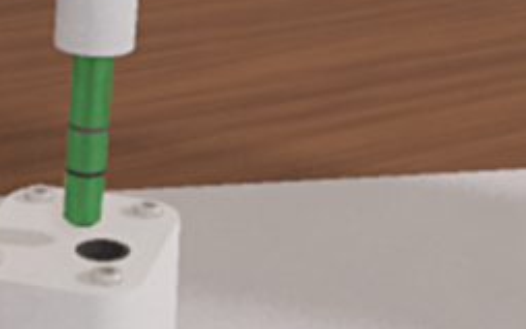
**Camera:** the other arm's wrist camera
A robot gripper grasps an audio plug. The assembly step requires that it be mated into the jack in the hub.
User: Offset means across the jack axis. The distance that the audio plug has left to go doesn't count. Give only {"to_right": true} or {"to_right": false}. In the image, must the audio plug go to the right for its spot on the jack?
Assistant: {"to_right": true}
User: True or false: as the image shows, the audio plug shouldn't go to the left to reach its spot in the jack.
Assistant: True
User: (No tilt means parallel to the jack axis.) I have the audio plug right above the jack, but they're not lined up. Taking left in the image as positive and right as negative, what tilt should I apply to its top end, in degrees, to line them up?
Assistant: 3°
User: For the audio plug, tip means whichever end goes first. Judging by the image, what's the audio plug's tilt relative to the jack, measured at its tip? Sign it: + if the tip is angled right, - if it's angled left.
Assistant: -3°
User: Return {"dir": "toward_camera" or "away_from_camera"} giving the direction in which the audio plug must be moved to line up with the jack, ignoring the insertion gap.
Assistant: {"dir": "toward_camera"}
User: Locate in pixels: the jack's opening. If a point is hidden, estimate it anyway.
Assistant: (102,250)
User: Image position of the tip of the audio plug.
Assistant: (81,222)
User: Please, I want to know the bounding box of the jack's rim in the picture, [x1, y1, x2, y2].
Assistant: [81, 241, 124, 259]
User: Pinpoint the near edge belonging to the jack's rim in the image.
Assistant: (102,259)
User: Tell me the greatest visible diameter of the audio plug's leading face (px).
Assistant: 27 px
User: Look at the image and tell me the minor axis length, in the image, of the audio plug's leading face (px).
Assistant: 11 px
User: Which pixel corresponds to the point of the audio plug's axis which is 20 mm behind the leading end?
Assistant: (89,106)
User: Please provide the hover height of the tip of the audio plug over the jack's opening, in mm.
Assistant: 3.8 mm
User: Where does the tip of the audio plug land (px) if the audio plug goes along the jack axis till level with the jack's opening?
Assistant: (81,243)
